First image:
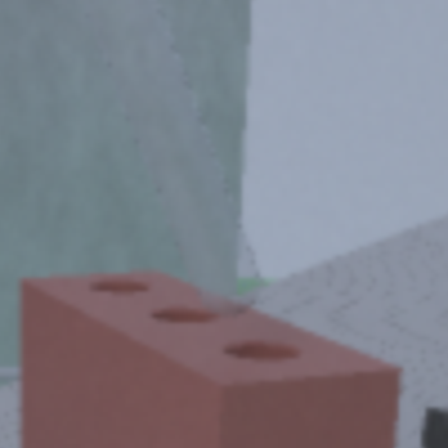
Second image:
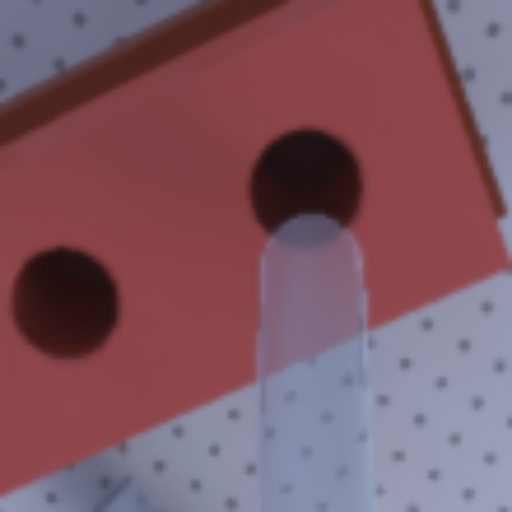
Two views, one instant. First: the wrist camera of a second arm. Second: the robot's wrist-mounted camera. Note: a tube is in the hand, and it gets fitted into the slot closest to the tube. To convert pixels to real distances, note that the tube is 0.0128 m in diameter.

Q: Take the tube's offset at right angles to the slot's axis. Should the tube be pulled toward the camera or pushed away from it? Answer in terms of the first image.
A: pushed
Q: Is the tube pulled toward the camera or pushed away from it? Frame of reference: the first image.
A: pulled
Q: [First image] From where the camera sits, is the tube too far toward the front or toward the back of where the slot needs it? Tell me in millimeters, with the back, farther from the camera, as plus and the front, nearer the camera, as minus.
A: -1 mm
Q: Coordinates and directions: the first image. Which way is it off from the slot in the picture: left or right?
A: Left
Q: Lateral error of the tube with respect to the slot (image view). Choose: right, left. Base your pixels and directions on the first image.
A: Left
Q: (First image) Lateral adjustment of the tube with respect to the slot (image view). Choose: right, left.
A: Right
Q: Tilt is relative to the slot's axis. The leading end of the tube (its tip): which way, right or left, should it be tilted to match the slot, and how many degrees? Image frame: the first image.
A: Left, 23°
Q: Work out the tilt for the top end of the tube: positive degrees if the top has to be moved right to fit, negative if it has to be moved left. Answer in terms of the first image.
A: +23°
